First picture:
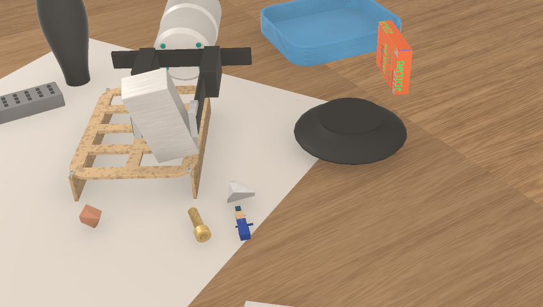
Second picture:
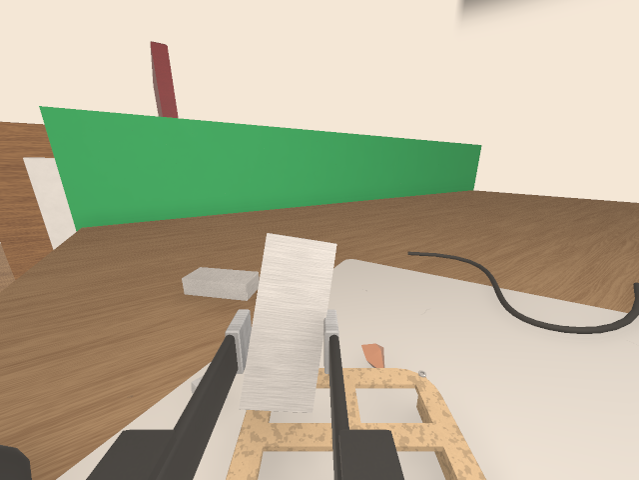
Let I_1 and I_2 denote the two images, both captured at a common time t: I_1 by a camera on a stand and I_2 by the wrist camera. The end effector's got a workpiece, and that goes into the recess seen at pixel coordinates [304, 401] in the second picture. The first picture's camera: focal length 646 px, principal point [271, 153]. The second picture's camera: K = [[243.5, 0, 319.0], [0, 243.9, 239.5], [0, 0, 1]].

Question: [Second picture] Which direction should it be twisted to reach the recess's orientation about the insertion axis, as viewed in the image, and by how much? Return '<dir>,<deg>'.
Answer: clockwise,7.1
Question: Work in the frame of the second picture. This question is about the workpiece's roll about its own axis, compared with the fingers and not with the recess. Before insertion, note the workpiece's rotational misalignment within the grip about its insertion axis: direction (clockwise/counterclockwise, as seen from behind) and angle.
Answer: Counterclockwise, 8.6°
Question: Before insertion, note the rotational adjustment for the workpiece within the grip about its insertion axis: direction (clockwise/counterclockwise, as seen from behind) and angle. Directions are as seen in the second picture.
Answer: Clockwise, 8.6°
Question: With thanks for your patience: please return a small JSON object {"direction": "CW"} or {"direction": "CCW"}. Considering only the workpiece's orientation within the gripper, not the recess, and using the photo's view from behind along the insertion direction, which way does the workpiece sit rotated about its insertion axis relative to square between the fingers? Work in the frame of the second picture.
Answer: {"direction": "CCW"}
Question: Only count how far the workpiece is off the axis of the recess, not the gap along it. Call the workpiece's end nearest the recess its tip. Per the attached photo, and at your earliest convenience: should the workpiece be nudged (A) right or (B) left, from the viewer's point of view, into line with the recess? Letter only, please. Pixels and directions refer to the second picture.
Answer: A
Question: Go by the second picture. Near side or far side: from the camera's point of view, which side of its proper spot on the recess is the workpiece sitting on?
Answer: Near side
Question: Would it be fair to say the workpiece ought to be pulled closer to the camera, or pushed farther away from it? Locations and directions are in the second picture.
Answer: pushed
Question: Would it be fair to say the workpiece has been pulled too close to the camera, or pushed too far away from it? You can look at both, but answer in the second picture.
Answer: pulled
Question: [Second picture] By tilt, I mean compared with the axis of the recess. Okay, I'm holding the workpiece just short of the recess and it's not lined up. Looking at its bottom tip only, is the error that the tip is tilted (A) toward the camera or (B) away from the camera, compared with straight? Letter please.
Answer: A
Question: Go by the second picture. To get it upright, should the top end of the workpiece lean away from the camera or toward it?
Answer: toward
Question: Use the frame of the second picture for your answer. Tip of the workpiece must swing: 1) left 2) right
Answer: 2
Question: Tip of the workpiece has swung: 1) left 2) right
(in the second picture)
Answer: 1
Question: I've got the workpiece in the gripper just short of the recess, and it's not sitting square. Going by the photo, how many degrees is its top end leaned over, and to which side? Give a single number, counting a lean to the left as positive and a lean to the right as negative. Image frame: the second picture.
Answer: -11.3°
